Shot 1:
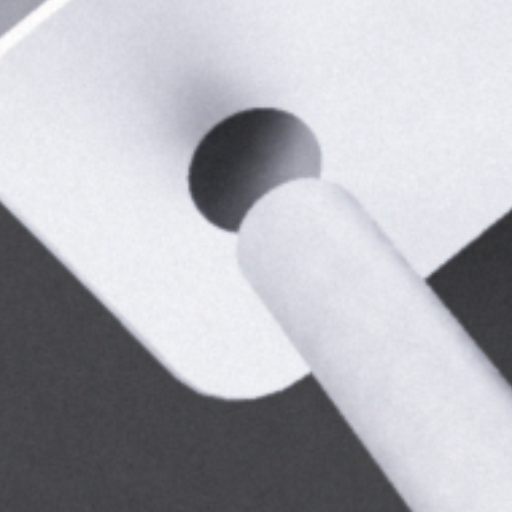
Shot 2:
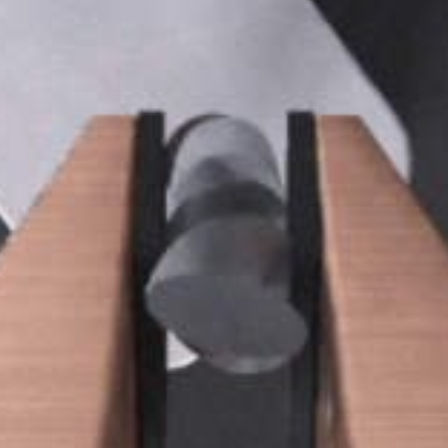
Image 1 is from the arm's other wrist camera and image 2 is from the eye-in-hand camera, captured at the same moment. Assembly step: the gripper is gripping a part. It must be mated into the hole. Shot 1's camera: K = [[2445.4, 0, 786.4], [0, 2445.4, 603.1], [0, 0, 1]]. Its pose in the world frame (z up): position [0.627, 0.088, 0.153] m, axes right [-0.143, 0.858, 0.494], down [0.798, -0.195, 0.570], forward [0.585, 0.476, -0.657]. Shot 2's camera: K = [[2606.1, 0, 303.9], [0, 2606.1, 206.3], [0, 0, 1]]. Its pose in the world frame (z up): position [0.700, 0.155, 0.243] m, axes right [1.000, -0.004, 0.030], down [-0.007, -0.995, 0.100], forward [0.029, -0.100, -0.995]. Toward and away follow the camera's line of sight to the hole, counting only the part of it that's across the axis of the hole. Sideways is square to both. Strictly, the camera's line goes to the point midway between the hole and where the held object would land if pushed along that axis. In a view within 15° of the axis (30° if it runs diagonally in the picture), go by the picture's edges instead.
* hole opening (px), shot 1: [256, 171]
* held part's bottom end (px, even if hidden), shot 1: [297, 234]
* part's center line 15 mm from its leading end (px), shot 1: [393, 359]
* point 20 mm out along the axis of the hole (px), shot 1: [380, 333]
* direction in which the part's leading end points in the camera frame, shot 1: [-0.49, -0.57, 0.66]
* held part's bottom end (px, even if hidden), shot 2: [226, 166]
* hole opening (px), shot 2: [213, 164]
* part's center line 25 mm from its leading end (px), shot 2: [226, 195]
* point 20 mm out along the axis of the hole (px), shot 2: [211, 186]
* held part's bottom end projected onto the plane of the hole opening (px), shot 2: [226, 160]
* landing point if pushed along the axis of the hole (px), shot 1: [261, 187]

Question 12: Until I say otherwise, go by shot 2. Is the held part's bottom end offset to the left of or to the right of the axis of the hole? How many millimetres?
right, 1.1 mm

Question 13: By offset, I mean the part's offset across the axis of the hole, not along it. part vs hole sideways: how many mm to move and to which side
1.1 mm, left

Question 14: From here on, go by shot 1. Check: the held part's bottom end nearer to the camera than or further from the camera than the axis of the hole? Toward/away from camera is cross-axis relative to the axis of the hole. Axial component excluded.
further

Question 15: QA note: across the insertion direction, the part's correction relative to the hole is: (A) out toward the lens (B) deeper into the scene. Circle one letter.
A
